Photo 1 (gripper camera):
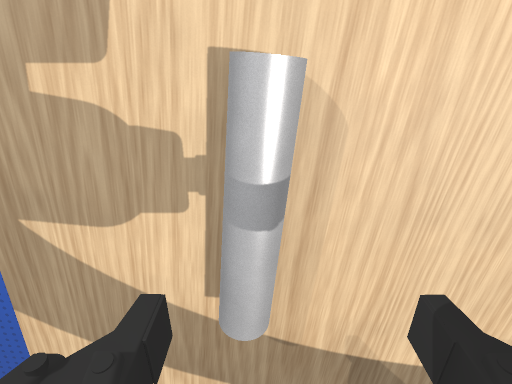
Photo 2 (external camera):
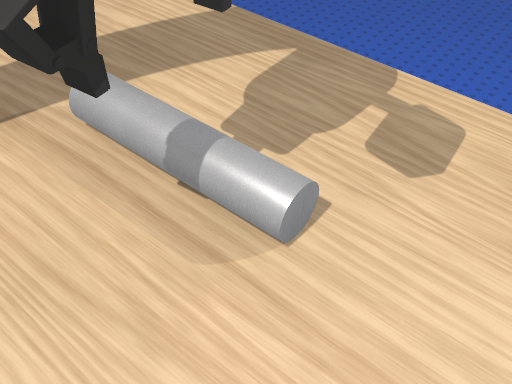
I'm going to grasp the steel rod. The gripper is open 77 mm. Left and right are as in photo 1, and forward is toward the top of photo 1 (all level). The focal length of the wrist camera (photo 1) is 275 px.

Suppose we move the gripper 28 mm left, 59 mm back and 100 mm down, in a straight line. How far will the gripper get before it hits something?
About 112 mm

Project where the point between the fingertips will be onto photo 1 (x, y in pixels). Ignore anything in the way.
[234, 263]

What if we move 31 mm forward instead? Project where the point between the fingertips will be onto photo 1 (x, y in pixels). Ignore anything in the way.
[296, 231]

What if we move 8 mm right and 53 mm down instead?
[294, 227]
